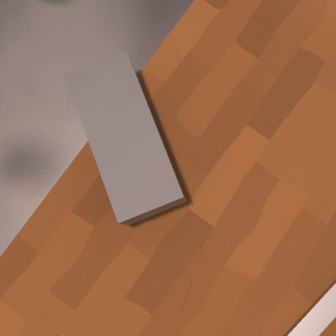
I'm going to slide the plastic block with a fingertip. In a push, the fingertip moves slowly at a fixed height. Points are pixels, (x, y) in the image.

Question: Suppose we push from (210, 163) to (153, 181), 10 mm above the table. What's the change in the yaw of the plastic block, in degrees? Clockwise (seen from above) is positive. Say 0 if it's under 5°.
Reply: 21
